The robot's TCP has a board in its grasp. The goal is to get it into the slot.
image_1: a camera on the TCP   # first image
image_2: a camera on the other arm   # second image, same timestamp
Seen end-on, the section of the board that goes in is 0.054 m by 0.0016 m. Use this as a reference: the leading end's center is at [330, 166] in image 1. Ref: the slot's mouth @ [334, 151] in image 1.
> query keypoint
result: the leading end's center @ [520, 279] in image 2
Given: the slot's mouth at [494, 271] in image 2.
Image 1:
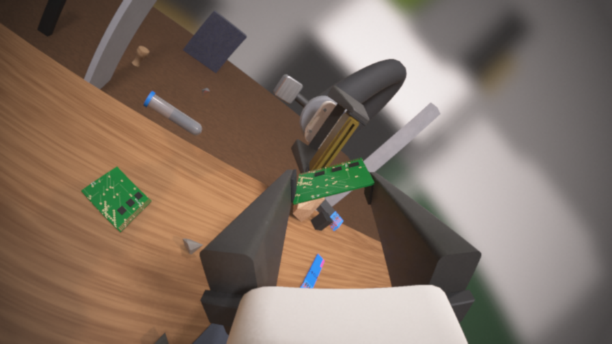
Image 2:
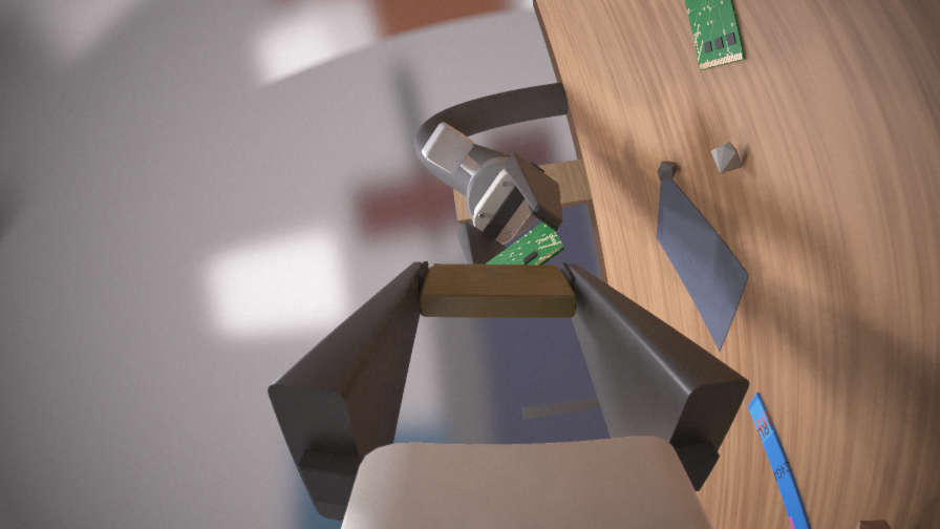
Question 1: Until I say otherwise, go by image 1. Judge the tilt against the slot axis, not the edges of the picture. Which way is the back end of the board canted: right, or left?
It's canted left.
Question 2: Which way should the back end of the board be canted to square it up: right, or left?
It should be canted right.
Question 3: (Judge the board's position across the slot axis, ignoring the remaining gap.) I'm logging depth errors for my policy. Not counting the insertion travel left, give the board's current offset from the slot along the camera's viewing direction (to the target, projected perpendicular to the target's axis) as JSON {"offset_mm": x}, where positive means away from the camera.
{"offset_mm": 11.8}
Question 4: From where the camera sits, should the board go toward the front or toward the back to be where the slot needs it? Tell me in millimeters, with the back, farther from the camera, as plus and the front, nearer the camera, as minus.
-11.8 mm
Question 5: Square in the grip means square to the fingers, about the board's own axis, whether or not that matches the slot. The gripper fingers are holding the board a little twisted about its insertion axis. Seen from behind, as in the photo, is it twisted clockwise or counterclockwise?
Counterclockwise
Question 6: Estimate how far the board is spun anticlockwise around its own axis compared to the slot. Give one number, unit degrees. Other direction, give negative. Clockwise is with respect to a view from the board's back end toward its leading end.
-40
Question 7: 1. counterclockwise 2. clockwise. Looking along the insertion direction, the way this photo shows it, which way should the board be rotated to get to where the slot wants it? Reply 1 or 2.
1
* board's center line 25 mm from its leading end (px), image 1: [331, 177]
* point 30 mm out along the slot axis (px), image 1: [338, 162]
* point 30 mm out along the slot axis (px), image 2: [492, 251]
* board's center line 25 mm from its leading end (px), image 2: [516, 261]
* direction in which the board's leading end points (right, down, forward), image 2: [-0.04, 0.37, -0.93]
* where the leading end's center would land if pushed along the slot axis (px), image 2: [520, 280]
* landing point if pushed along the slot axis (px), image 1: [330, 166]
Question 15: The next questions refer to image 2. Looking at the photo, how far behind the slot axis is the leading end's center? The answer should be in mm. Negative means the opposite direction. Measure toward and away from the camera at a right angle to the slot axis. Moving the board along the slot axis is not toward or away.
7.5
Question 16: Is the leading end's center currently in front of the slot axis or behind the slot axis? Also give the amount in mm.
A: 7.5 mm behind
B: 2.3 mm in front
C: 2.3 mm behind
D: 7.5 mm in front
A
